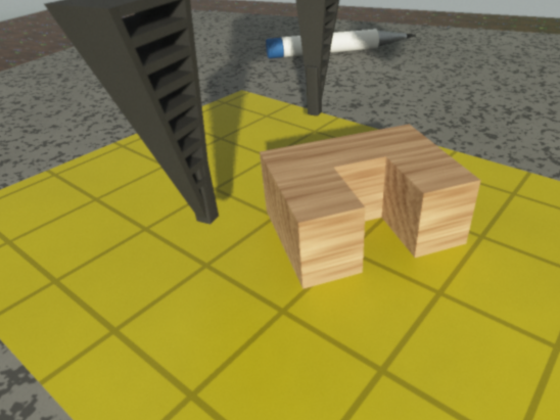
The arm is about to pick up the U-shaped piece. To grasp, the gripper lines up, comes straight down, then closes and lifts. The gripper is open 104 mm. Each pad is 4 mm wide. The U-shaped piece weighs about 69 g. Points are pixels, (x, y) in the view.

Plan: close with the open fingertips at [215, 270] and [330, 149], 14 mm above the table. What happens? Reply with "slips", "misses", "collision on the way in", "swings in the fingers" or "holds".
slips
